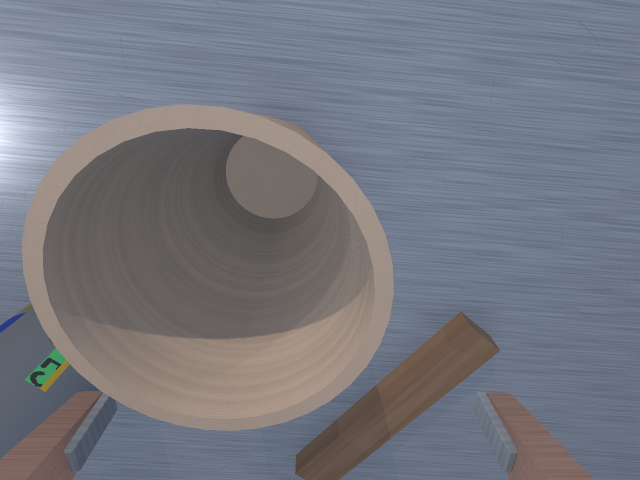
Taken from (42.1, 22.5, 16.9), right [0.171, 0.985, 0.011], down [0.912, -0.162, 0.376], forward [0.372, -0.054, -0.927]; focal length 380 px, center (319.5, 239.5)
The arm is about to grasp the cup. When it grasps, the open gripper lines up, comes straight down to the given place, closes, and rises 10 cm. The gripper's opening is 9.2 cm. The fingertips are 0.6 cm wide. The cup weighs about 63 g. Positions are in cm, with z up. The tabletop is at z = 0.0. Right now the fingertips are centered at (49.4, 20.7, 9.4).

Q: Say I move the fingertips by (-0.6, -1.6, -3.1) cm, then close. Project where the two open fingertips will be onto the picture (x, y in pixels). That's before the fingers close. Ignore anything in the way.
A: (109, 318) and (390, 320)

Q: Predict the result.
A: A finger catches its edge, and pushes it aside.
